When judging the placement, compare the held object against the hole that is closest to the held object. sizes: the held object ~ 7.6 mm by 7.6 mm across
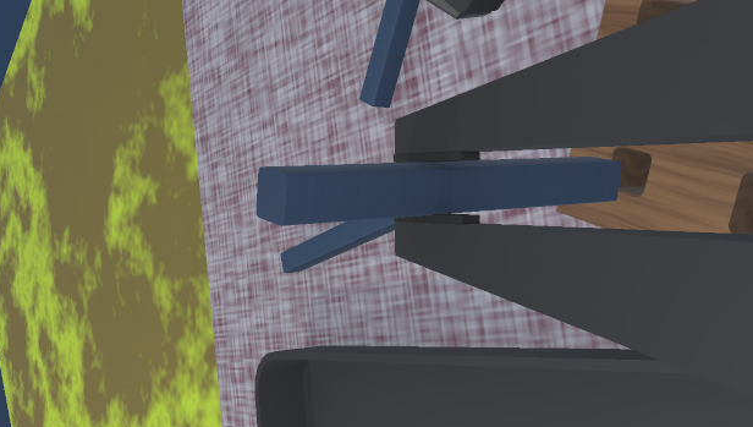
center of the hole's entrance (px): (627, 170)
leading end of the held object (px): (601, 178)
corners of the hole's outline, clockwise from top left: (614, 144), (651, 154), (641, 196), (604, 185)
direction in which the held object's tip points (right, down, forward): [0.85, -0.04, 0.52]
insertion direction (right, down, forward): [0.85, 0.00, 0.53]

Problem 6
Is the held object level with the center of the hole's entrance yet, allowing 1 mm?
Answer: no
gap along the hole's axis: 15.1 mm
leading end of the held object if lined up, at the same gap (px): (579, 169)
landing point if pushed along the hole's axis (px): (649, 179)

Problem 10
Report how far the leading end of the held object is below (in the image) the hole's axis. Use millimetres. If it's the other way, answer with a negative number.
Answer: 1.7

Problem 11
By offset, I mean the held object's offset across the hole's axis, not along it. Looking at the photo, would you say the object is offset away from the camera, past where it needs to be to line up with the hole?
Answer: No

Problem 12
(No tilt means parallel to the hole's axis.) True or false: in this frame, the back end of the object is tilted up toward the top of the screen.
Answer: False

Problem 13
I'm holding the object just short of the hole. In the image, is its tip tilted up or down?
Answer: Up

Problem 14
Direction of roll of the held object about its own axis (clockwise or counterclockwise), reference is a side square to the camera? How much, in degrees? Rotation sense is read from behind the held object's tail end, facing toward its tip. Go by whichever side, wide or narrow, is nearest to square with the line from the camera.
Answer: 12° clockwise

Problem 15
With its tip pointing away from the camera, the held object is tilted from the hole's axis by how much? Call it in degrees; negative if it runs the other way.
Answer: -1

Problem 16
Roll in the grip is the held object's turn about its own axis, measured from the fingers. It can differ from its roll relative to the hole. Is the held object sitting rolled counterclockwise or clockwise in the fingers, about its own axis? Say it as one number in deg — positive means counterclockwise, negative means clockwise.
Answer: -10
